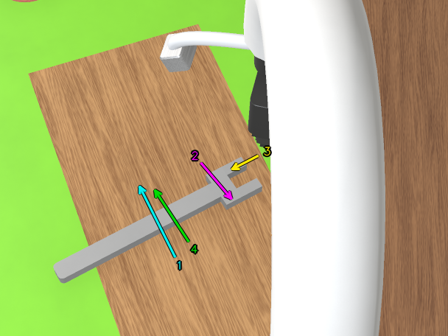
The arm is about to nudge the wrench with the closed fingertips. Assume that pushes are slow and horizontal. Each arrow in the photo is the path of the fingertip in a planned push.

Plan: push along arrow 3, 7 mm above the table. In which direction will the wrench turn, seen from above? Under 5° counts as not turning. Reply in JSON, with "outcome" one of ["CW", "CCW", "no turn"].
{"outcome": "no turn"}
